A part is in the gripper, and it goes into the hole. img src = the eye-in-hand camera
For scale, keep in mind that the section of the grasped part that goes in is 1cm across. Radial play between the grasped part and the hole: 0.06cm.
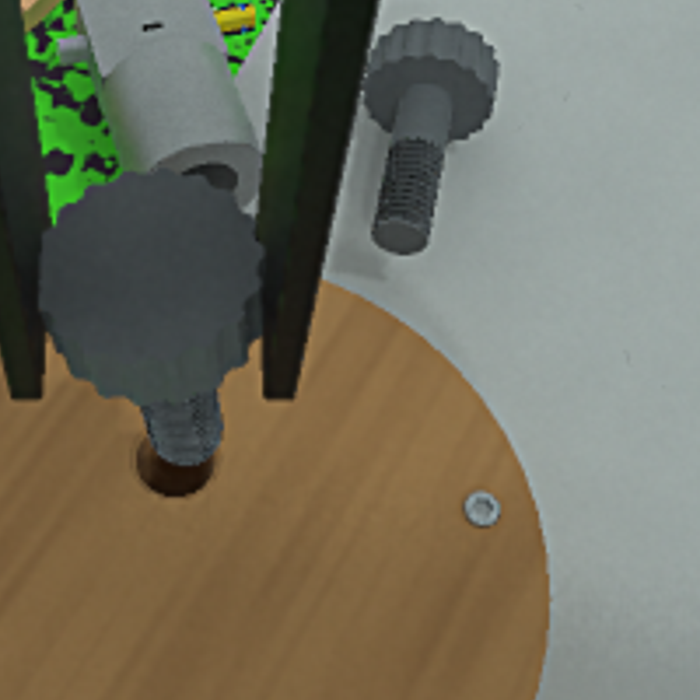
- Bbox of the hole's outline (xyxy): [135, 421, 214, 494]
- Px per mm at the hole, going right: 7.2
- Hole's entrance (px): (175, 457)
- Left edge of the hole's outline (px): (135, 456)
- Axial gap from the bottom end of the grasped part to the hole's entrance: 10.8 mm
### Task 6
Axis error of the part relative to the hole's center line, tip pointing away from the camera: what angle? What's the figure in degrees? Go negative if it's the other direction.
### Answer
1
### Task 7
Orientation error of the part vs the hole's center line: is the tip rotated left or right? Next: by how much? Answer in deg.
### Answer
7° right
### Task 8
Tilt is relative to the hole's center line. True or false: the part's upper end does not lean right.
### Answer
true
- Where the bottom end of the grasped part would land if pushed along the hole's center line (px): (185, 466)
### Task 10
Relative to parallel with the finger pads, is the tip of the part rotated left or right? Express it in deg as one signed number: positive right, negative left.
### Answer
7
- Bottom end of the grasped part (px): (186, 432)
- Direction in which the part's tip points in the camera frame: [0.11, 0.53, 0.84]
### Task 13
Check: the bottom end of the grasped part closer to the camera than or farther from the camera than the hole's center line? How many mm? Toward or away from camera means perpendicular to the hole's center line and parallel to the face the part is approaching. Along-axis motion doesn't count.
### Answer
1.2 mm closer
